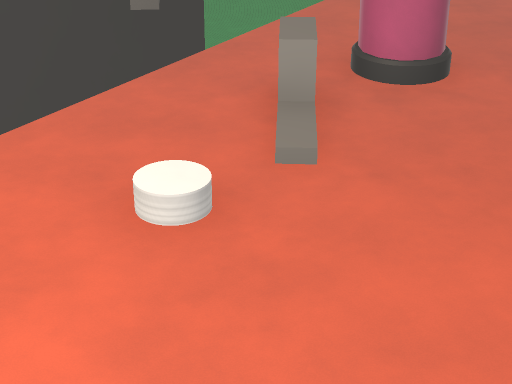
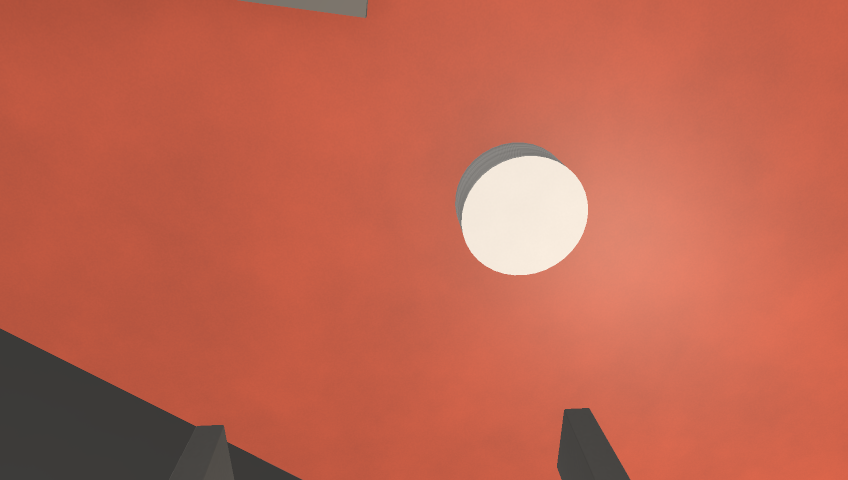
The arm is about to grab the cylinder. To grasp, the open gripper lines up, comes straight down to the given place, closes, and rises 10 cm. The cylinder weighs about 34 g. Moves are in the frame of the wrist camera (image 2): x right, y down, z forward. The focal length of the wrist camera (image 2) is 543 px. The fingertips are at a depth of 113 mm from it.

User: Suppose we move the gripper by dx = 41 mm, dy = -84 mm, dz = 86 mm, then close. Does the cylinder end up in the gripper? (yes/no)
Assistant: no
